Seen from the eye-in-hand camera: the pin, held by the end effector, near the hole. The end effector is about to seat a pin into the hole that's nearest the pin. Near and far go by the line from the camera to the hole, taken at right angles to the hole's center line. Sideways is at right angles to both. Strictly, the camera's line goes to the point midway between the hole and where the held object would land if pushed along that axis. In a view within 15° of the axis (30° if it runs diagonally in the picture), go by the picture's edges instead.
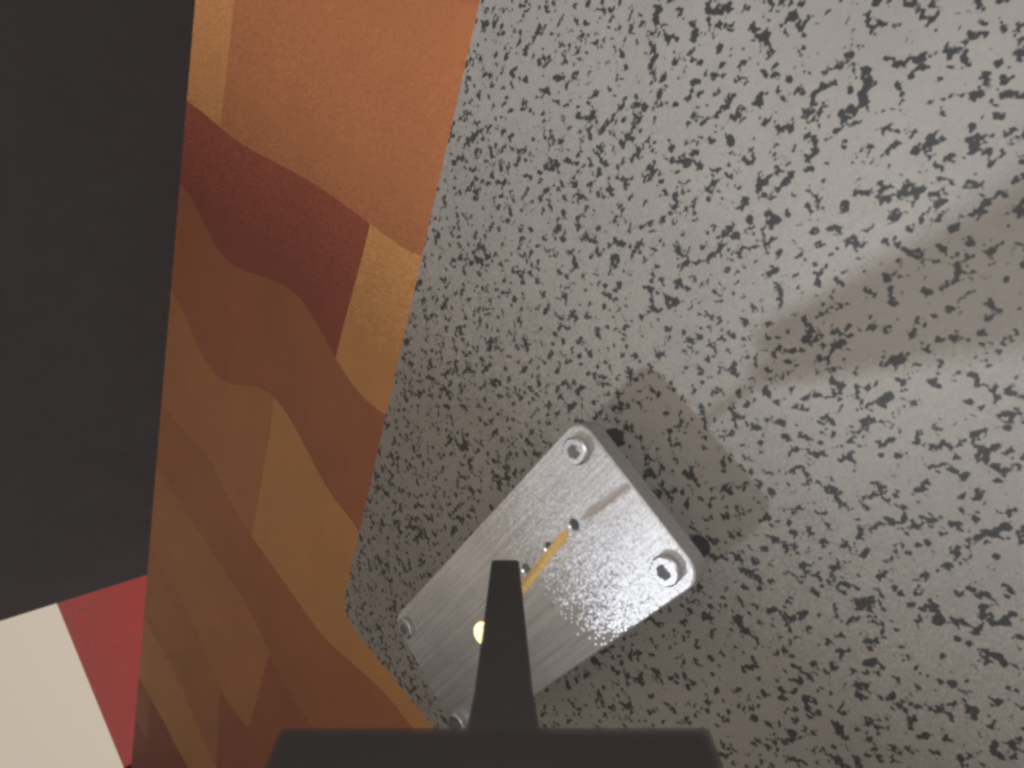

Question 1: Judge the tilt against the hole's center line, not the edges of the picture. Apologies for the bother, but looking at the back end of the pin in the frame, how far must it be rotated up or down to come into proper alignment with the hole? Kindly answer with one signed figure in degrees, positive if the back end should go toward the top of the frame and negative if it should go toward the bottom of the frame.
+11°
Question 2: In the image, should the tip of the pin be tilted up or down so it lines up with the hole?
down
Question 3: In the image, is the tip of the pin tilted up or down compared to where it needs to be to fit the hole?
up
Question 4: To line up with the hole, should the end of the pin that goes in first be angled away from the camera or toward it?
toward
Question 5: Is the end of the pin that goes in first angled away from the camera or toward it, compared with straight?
away
